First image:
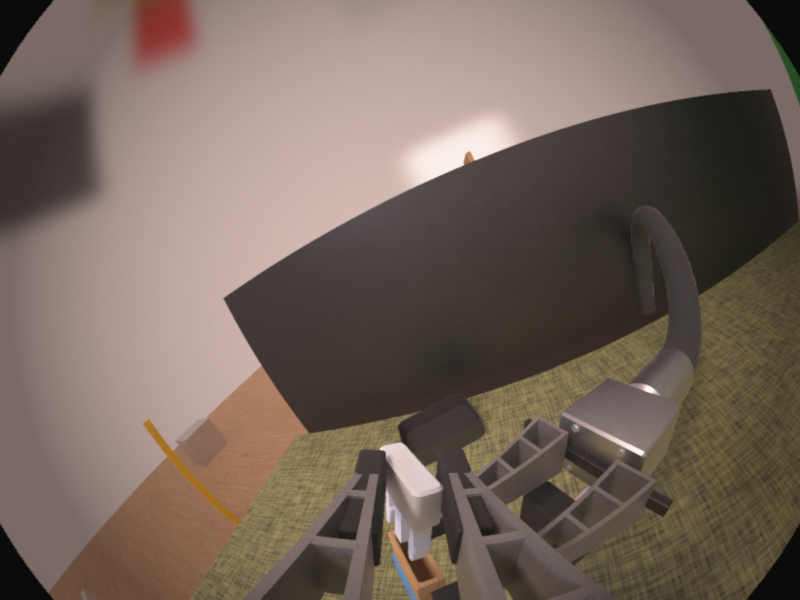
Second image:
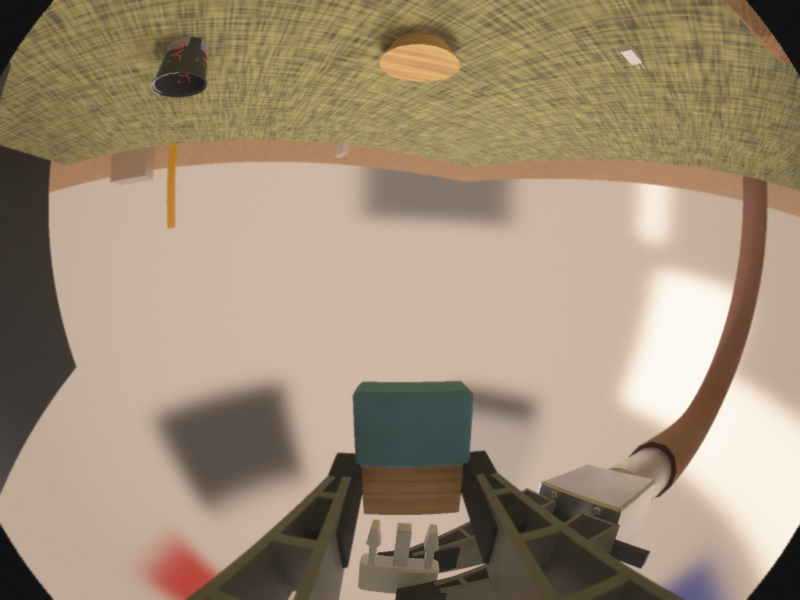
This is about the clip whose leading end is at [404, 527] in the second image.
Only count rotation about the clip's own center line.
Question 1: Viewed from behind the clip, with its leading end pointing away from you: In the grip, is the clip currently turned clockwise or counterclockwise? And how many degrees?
22.4° counterclockwise
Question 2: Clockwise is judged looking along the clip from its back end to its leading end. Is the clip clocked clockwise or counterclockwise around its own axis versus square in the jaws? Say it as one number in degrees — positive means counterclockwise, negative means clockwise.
+22.4
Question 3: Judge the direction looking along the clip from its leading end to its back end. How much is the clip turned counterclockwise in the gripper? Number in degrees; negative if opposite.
-22.4
